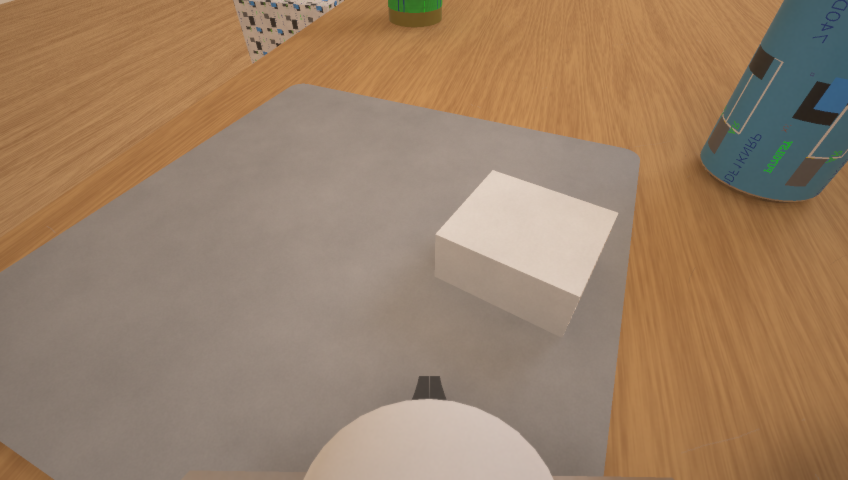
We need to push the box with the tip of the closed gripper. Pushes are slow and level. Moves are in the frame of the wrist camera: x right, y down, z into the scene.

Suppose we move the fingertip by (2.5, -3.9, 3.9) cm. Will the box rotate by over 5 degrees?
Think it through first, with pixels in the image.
The push goes from (429, 389) to (481, 276).
In the image, it goes mostly up.
The center of mass is at (524, 245). Projected to the push's height, it's at (520, 260).
The push's line passes left of the center of mass.
Pushing up, left of the center of mass, turns it clockwise.
Answer: Yes

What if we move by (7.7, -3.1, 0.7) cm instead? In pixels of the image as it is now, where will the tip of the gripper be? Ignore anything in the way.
(621, 305)

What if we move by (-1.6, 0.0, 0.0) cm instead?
(386, 389)

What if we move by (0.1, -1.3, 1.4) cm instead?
(430, 345)
